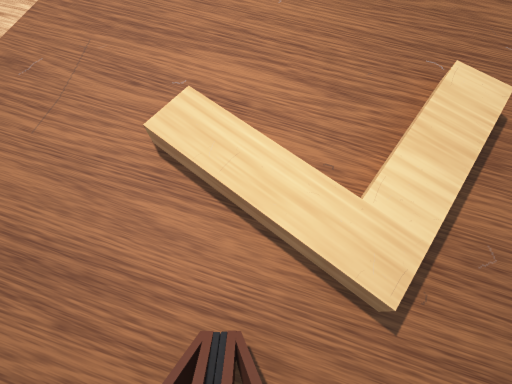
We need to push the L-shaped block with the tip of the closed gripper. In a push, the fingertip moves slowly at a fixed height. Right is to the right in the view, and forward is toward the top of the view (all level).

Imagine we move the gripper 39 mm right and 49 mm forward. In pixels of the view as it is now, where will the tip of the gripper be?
(322, 203)

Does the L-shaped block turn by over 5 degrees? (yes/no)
no
